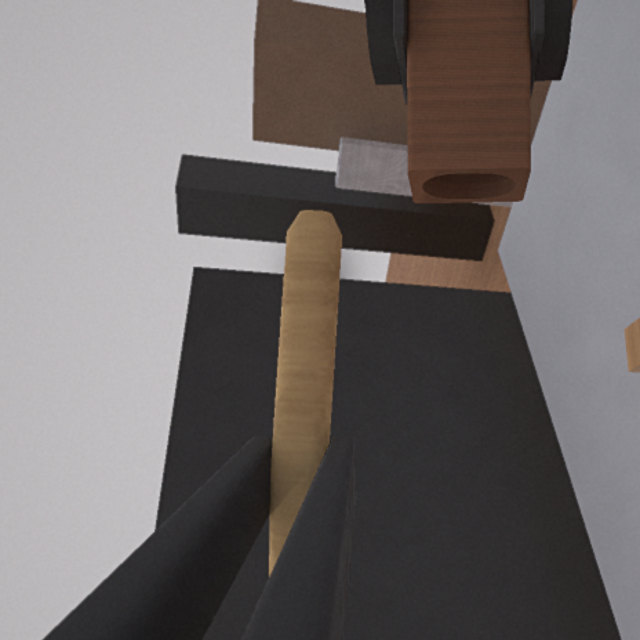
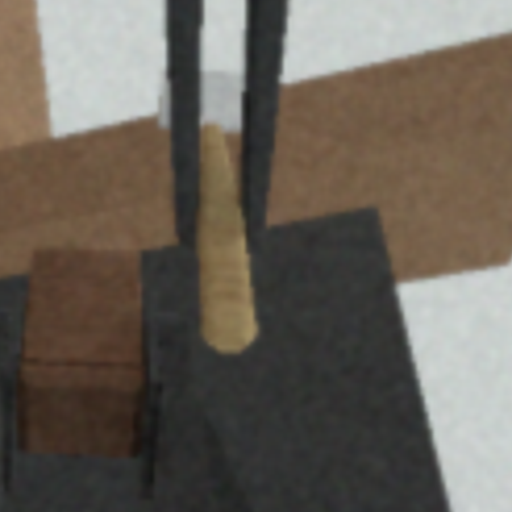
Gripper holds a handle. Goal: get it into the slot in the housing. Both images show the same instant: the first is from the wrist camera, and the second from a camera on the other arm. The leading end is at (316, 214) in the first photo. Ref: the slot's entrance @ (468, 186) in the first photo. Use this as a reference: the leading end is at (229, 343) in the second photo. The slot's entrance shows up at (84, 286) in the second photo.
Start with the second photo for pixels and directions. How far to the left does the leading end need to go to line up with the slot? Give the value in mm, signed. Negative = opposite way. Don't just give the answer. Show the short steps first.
Leading end at (229, 343), slot at (84, 286)
Gap along the axis ≈ 0.5 mm
Pushed straight in, it lands at (230, 344)
Its miss has a component of 140.4 px to the right
Scale that way ≈ 5.16 px/mm
Offset = 140.4 / 5.16 = 27.2 mm
=> 27.2

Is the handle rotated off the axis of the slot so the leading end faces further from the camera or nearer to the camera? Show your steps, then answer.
Leading end at (229, 343)
50 mm back along its center line: (219, 217)
If it were straight, that would be at (207, 224)
The difference has a component of 6.9 px nearer to the camera
At about 3.63 px/mm, that's 6.9 / 3.63 = 1.9 mm
Its back end leans asin(1.9 / 50) = 2° that way, so its leading end points further from the camera
=> Further

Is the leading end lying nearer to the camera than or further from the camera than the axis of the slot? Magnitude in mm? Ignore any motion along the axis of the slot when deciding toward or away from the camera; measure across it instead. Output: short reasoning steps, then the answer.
The second photo: leading end at (229, 343), slot at (84, 286)
The first photo: leading end at (316, 214), slot at (468, 186)
Let g be the gap along the axis, d the offset away from the second photo's camera, and s the offset to the right in the second photo
s ≈ 27.2 mm
In the second photo it looks -10.3 mm out along the axis: 0.53 g - 0.84 d + 0.12 s = -10.3
In the first photo it looks 4.5 mm out along the axis: 0.94 g + 0.33 d - 0.05 s = 4.5
Solving: g = 0.5 mm, d = 16.4 mm
=> 16.4 mm further

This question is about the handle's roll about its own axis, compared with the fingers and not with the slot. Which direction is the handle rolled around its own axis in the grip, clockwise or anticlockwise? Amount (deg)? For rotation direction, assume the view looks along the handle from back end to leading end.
3° anticlockwise

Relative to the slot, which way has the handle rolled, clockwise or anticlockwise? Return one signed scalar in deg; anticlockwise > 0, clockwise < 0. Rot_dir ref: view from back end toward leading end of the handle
1

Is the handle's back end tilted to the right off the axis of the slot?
Yes

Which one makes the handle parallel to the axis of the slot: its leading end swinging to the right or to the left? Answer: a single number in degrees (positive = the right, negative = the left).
3
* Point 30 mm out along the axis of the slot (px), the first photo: (469, 359)
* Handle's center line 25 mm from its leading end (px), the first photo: (307, 343)
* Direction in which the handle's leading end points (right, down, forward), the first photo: [0.05, -1.00, 0.07]
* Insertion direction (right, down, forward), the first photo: [0.00, -1.00, 0.03]
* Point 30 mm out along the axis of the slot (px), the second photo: (86, 215)
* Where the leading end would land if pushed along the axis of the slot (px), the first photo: (316, 212)
